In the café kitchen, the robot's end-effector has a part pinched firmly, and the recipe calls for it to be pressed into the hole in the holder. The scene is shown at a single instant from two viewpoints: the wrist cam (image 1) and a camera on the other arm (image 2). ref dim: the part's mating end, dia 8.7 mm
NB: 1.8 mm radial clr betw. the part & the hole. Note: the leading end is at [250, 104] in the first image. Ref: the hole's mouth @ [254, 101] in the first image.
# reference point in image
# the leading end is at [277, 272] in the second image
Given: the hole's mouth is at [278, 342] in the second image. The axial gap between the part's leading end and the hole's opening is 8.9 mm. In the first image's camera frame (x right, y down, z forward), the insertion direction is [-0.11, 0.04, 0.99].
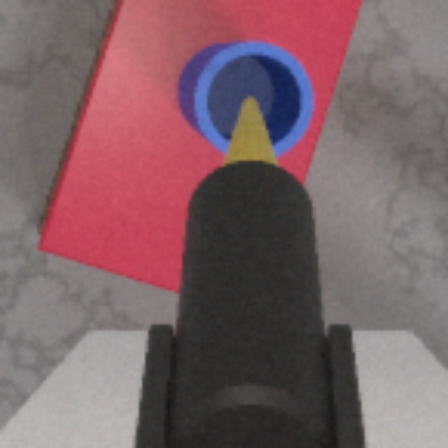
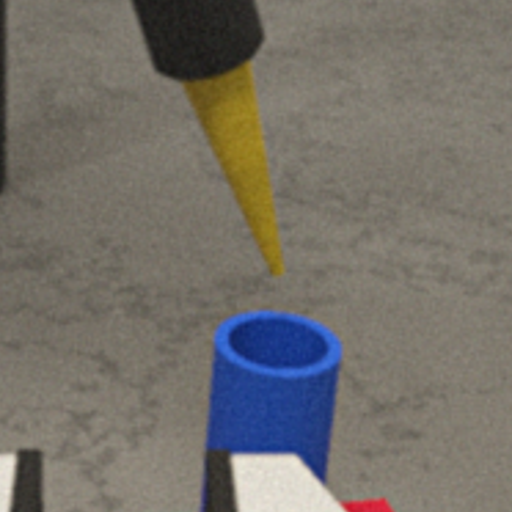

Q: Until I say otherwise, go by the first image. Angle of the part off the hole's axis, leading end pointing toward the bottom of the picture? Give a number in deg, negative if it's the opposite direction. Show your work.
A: Leading end at [250, 104]
50 mm back along its center line: [250, 315]
If it were straight, that would be at [310, 126]
The difference has a component of 193.0 px toward the bottom of the picture
At about 11.31 px/mm, that's 193.0 / 11.31 = 17.1 mm
Its tail end leans asin(17.1 / 50) = 20° that way, so its leading end points toward the top of the picture
Answer: -20
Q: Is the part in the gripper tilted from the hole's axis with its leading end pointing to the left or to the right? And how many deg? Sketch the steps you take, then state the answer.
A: Leading end at [250, 104]
50 mm back along its center line: [250, 315]
If it were straight, that would be at [310, 126]
The difference has a component of 55.9 px to the left
At about 11.16 px/mm, that's 55.9 / 11.16 = 5.0 mm
Its tail end leans asin(5.0 / 50) = 6° that way, so its leading end points to the right
Answer: 6° right
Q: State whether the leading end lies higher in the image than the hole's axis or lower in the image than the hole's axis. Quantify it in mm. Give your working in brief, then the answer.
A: Leading end at [250, 104], hole at [254, 101]
Gap along the axis ≈ 8.9 mm
Pushed straight in, it lands at [242, 101]
Its miss has a component of 0.2 px toward the top of the picture
Scale that way ≈ 7.79 px/mm
Offset = 0.2 / 7.79 = 0.0 mm
Answer: 0.0 mm
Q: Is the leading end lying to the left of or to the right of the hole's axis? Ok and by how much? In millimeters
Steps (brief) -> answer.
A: Leading end at [250, 104], hole at [254, 101]
Gap along the axis ≈ 8.9 mm
Pushed straight in, it lands at [242, 101]
Its miss has a component of 11.6 px to the left
Scale that way ≈ 7.73 px/mm
Offset = 11.6 / 7.73 = 1.5 mm
Answer: 1.5 mm left
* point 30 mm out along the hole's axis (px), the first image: [284, 111]
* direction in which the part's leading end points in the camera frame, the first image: [0.00, -0.30, 0.95]
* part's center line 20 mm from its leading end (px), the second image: [234, 131]
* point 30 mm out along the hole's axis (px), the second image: [301, 114]
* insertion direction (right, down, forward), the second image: [-0.05, 0.93, 0.36]
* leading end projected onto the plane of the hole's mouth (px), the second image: [271, 337]
